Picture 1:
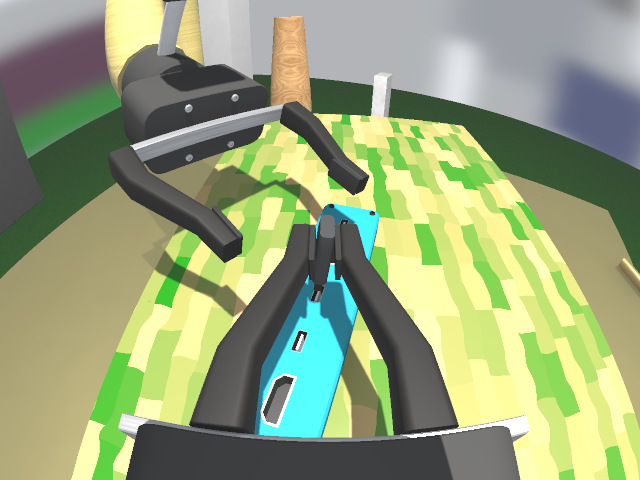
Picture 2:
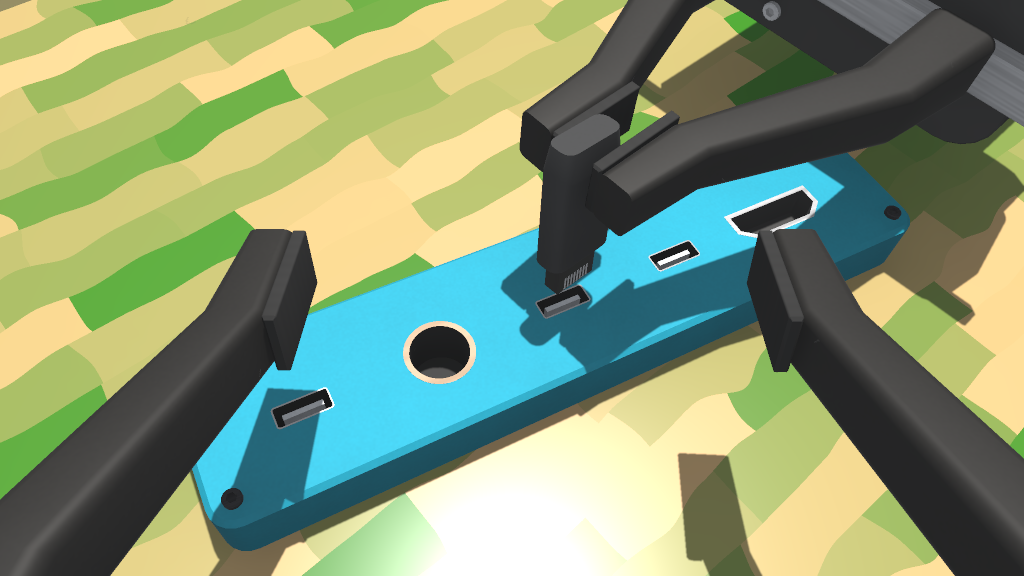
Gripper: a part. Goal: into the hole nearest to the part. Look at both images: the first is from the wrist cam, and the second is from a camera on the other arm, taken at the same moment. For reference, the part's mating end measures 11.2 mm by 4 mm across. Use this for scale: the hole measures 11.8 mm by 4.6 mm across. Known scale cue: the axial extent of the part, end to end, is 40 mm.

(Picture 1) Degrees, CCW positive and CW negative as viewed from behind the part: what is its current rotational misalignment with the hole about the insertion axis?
15.1°

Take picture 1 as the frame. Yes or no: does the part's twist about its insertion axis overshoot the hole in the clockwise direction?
No

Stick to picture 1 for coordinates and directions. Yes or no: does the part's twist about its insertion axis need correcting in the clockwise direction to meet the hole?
Yes

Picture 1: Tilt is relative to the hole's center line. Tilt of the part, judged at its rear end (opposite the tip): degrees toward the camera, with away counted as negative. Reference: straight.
3.7°

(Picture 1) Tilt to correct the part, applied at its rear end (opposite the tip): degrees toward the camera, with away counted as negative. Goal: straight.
-3.7°

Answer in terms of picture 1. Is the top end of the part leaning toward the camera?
Yes

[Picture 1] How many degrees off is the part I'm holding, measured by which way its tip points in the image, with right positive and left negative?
-5.7°

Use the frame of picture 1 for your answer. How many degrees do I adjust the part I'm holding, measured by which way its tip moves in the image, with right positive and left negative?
5.7°
